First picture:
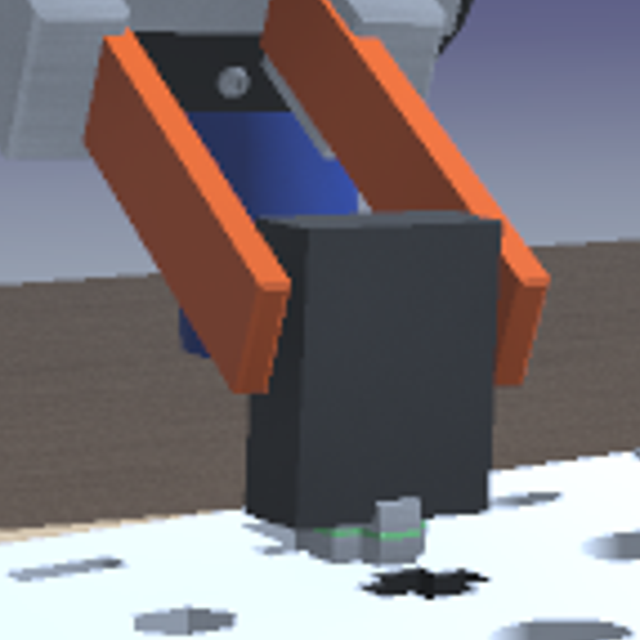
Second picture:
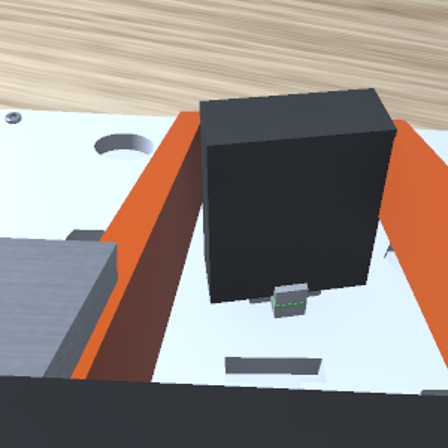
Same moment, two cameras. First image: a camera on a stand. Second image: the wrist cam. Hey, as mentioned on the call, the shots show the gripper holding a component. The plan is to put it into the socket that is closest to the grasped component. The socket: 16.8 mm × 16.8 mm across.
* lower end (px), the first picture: (365, 555)
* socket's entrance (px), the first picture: (423, 582)
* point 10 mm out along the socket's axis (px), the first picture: (421, 512)
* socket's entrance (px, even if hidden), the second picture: (265, 253)
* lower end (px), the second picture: (282, 287)
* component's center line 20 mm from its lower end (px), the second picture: (287, 224)
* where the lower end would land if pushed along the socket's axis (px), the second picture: (280, 293)
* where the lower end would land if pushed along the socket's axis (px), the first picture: (366, 570)
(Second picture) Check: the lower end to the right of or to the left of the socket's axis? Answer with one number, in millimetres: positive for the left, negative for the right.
-5
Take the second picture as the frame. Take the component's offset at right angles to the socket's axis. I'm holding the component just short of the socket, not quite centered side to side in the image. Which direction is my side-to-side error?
Rightward.
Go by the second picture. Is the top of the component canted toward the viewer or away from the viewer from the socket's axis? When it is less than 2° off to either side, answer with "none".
none
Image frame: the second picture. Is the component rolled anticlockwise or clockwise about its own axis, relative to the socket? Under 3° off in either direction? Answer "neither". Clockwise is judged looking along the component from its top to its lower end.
anticlockwise
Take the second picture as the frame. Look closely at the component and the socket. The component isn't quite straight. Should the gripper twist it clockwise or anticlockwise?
clockwise
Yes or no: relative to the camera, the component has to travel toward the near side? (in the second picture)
No
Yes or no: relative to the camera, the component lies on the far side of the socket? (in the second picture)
No
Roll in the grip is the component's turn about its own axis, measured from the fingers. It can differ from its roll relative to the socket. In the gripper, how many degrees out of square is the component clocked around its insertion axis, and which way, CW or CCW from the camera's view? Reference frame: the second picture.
11° CCW
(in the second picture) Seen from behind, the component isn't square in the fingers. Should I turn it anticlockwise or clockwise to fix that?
clockwise
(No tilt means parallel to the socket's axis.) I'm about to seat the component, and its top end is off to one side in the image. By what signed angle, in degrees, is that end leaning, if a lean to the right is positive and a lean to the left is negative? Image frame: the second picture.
-4°
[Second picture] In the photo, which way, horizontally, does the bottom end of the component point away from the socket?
Right
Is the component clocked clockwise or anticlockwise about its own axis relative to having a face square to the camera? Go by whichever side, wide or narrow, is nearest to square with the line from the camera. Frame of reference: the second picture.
anticlockwise
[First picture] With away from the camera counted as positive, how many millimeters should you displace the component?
-9 mm
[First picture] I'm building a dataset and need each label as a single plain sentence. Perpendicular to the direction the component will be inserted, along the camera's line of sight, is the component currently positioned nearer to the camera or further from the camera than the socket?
It is positioned further from the camera.
